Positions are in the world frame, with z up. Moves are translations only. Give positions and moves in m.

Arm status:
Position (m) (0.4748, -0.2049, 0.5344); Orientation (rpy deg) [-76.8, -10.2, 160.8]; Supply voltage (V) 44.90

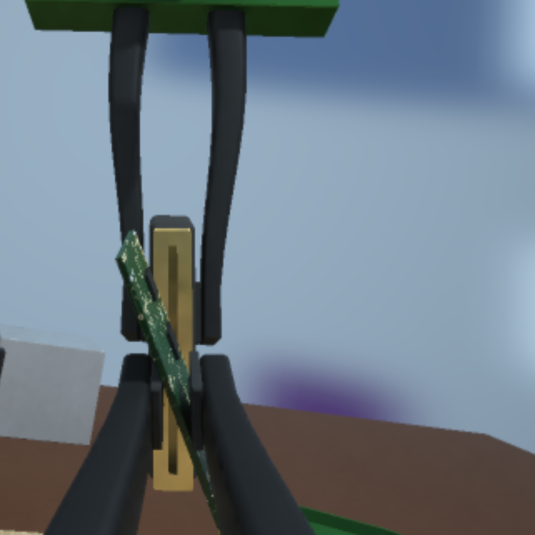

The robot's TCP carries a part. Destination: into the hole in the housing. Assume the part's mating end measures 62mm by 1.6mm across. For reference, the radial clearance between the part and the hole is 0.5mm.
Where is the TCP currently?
(0.4748, -0.2049, 0.5344)
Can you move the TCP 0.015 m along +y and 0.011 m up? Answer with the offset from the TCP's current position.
(0.0000, 0.0150, 0.0110)
